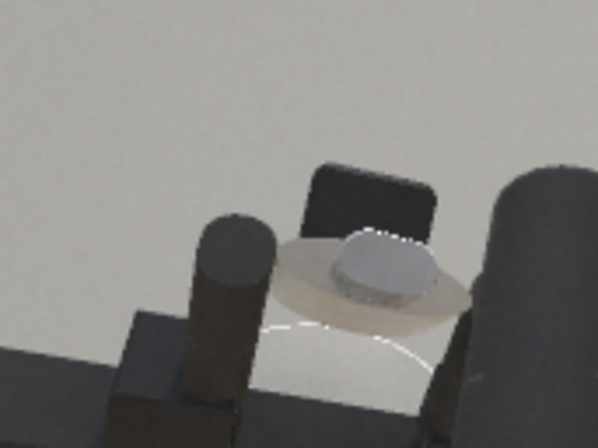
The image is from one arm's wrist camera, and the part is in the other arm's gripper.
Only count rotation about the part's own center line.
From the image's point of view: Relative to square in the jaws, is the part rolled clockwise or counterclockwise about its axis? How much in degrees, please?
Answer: Clockwise, 4 deg
